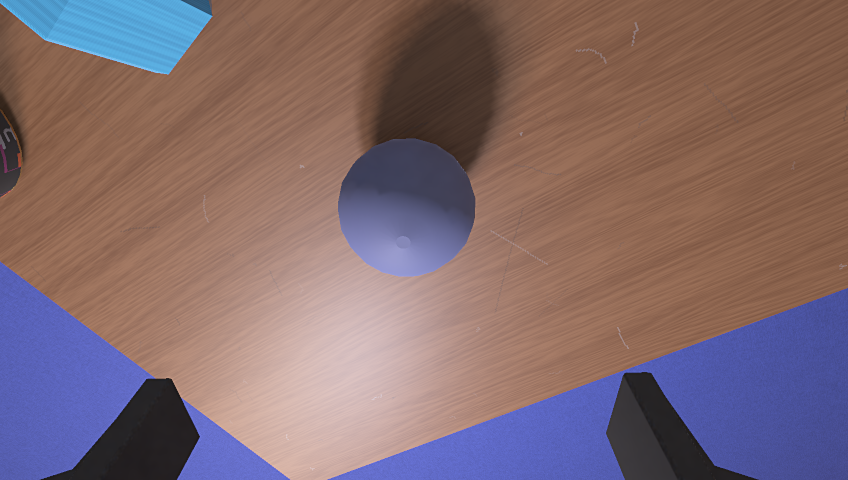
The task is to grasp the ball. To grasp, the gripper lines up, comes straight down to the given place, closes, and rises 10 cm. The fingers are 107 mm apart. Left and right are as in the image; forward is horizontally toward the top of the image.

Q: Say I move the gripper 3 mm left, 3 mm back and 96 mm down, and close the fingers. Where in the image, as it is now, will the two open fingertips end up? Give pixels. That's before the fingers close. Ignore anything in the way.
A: [291, 236] and [524, 230]

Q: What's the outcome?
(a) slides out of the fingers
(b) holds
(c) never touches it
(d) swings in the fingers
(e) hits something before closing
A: b
